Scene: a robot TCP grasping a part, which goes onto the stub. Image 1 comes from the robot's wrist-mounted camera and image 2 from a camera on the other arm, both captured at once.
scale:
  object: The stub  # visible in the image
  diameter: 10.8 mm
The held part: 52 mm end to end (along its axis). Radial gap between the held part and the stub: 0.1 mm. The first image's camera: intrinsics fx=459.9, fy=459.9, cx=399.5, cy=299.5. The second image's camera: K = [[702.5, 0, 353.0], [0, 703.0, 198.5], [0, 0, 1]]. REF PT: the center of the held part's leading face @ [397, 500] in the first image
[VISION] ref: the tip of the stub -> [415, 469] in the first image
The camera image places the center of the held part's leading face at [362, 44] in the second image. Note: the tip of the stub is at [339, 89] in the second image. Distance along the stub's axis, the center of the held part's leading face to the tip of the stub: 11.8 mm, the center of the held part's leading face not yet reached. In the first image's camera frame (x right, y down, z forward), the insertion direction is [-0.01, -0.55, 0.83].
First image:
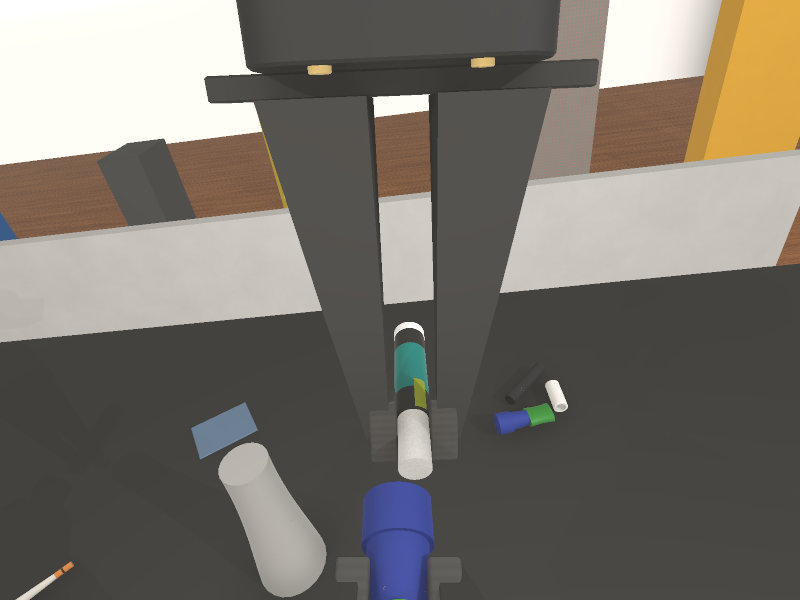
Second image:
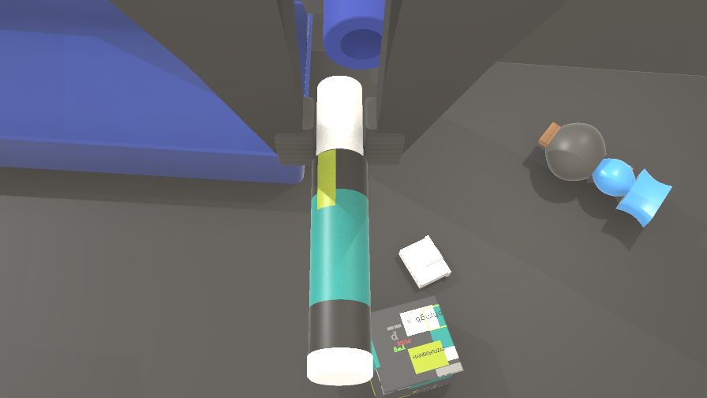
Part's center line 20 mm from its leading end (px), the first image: [398, 574]
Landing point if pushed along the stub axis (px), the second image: [363, 83]
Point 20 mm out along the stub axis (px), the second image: [339, 24]
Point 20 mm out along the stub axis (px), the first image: [418, 531]

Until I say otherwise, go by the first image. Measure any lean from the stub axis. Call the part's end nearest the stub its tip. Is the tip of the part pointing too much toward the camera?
Yes

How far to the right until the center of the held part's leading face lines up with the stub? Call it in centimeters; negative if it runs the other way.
0.57
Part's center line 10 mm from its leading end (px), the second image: [361, 14]
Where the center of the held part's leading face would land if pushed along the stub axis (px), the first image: [396, 465]

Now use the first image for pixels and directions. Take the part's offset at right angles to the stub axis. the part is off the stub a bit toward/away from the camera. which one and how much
toward, 2.1 mm

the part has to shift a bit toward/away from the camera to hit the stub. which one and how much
away, 2.1 mm

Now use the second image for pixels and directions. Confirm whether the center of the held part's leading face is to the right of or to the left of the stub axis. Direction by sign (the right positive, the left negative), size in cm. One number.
0.57
